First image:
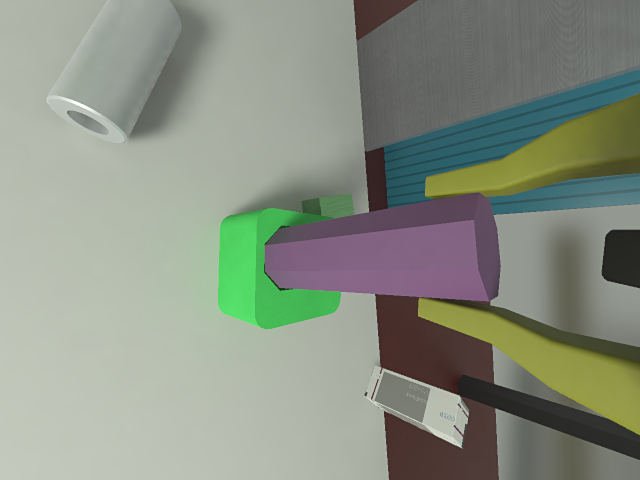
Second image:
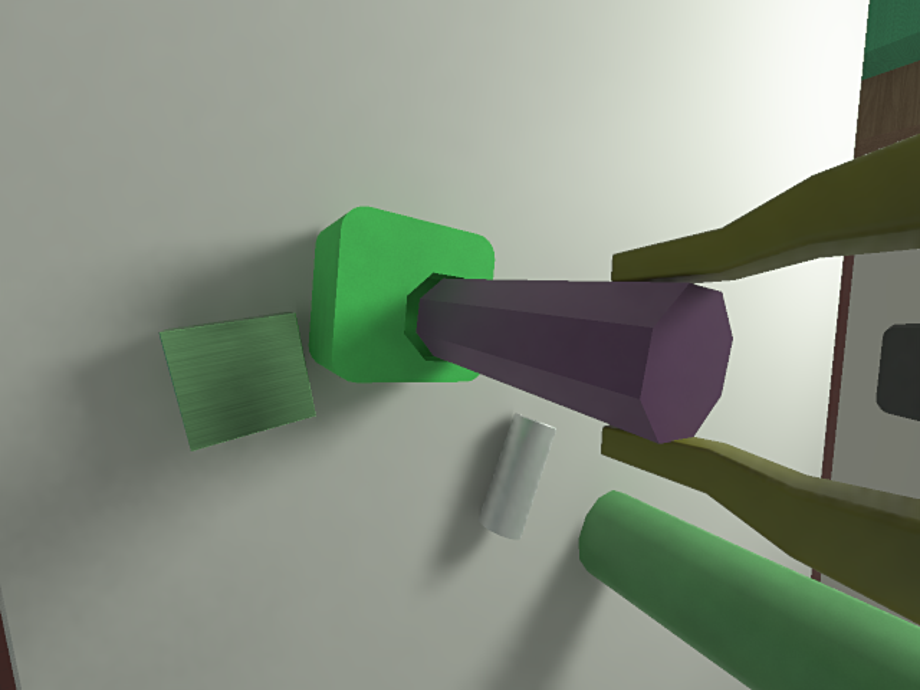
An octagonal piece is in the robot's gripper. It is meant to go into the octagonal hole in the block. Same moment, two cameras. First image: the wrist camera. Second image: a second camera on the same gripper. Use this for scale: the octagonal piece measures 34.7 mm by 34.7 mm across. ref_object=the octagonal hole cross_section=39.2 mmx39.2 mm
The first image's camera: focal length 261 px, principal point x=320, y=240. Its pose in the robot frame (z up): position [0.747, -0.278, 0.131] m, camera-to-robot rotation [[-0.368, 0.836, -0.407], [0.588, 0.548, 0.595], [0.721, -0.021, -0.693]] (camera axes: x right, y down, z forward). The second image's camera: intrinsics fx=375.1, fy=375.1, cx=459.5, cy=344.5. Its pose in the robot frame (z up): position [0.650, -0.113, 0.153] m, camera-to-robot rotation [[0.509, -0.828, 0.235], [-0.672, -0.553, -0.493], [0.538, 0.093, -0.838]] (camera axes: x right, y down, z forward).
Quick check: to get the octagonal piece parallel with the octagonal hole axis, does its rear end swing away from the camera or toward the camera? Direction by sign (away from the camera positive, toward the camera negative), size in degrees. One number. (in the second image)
1

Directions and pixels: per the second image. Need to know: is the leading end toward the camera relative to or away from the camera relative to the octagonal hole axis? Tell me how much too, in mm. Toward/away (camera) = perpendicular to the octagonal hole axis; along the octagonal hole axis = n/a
Away, 3.0 mm

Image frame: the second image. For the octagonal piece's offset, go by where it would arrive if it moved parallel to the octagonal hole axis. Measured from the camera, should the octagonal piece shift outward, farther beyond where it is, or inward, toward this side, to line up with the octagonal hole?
Inward
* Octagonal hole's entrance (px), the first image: x=291, y=257
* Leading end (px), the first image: x=288, y=258
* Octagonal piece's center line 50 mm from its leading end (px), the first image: x=355, y=254
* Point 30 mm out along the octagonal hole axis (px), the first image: x=326, y=259
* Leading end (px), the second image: x=452, y=319
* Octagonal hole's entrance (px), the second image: x=445, y=318
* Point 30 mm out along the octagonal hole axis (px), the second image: x=484, y=321
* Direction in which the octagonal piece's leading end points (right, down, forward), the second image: [-0.52, -0.16, 0.84]
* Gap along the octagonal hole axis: 1.3 mm
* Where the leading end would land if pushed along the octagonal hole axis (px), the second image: x=450, y=319
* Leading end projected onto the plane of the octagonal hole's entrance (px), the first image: x=287, y=257
